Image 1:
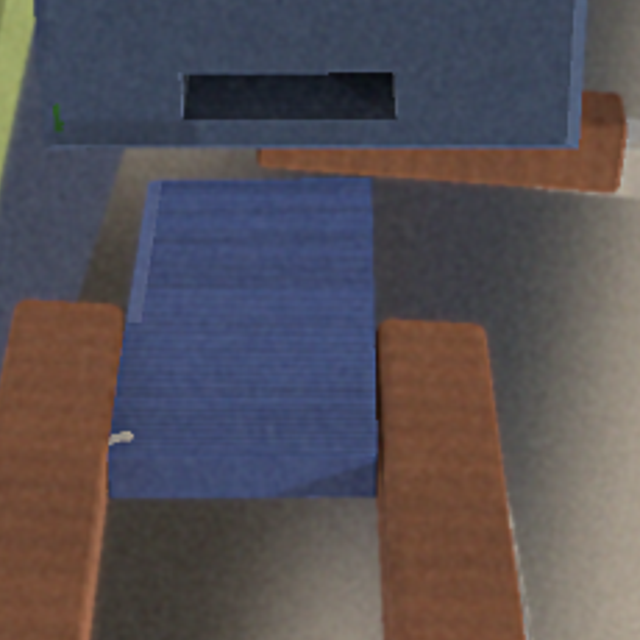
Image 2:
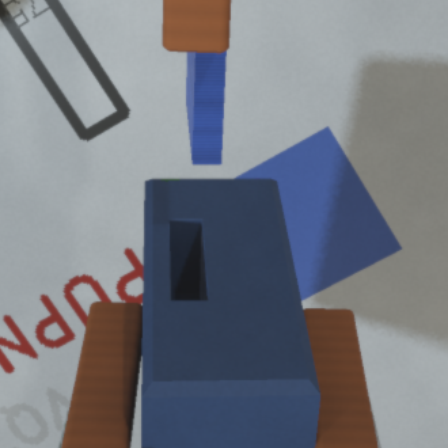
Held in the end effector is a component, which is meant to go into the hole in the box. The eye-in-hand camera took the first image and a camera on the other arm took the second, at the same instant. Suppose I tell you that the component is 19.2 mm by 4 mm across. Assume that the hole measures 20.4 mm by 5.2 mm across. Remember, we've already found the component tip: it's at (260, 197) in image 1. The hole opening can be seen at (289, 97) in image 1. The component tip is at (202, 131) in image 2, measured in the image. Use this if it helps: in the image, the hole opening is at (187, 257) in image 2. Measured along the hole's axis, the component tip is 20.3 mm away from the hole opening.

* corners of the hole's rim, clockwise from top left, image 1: (182, 74), (396, 73), (395, 120), (183, 121)
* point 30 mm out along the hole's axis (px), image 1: (284, 280)
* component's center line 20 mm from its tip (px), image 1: (251, 337)
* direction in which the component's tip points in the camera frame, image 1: [0.03, -0.43, 0.90]
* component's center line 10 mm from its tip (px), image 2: (204, 68)
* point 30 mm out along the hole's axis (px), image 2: (191, 77)
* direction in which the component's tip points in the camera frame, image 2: [-0.04, 0.89, 0.46]
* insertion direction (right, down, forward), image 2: [-0.03, 0.88, 0.47]
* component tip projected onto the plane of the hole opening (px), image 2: (199, 248)
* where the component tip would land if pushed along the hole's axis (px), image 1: (266, 80)
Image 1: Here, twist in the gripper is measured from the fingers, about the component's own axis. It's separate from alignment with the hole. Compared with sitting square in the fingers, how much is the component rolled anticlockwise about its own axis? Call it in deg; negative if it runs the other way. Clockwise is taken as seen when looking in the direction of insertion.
5
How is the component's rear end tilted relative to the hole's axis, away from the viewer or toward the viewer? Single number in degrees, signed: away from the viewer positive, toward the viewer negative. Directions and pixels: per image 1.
0
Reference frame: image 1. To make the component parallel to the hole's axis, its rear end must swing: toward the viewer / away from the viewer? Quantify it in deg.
0 deg
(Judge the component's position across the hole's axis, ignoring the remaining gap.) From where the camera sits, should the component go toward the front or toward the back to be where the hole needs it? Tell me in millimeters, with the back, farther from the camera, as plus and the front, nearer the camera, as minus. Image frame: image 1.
+1.8 mm
